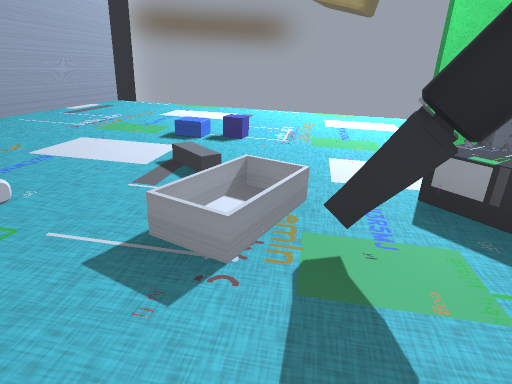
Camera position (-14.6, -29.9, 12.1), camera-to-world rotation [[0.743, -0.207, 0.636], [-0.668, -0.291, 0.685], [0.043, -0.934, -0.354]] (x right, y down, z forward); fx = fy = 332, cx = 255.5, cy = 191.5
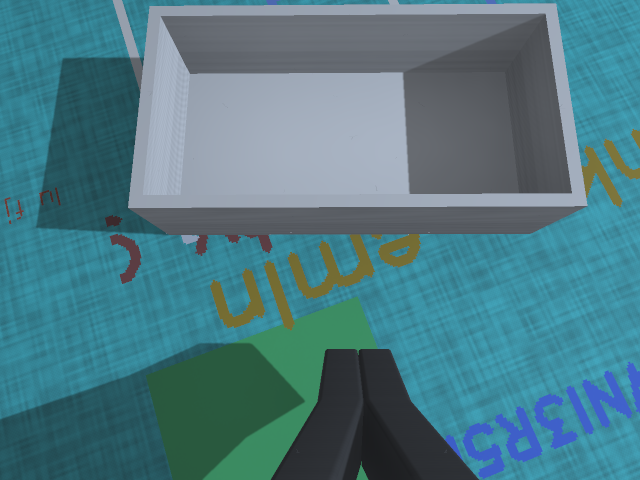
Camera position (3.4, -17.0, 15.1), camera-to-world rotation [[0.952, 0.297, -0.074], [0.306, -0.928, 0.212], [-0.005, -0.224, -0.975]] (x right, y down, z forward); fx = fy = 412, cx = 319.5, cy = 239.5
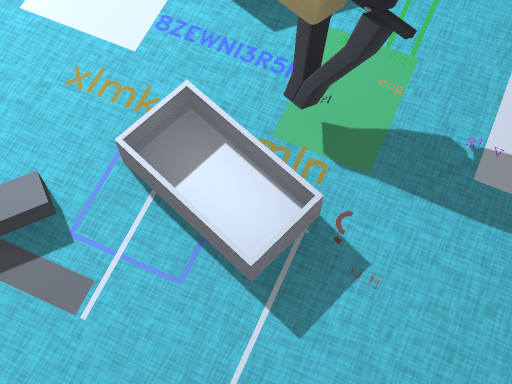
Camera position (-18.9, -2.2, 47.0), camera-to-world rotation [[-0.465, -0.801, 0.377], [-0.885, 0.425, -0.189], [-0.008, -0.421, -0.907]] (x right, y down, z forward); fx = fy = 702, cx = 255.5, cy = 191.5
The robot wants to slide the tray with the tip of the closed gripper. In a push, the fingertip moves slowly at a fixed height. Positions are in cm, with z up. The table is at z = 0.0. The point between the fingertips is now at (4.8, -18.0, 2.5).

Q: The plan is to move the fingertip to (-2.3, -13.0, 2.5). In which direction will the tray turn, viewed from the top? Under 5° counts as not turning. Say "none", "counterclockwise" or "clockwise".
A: clockwise

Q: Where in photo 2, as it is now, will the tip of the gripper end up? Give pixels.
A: (194, 161)

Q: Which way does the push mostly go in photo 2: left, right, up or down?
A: up

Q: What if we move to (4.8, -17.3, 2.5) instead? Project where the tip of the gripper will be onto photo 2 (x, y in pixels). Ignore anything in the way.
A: (363, 358)

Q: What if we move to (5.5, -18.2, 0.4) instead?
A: (370, 388)

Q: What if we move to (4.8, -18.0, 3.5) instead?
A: (359, 386)

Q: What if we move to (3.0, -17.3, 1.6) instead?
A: (306, 339)
